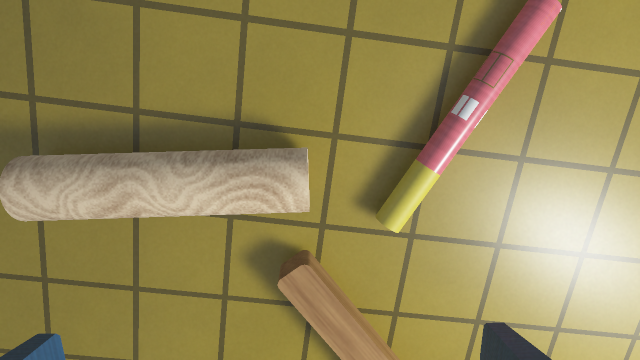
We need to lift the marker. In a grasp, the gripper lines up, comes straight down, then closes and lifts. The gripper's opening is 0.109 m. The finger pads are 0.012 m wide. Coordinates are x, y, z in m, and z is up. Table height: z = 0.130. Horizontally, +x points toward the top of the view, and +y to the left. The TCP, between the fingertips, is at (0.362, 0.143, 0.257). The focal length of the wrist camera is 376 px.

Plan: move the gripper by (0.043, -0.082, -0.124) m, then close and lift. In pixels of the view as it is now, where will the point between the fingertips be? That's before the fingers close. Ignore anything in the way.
(440, 124)

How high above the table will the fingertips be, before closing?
0.003 m

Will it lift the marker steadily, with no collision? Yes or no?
Yes

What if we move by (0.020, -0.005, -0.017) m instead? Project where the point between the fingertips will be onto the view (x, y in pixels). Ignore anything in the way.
(296, 247)

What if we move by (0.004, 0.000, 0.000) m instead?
(275, 334)

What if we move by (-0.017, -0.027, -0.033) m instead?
(359, 322)
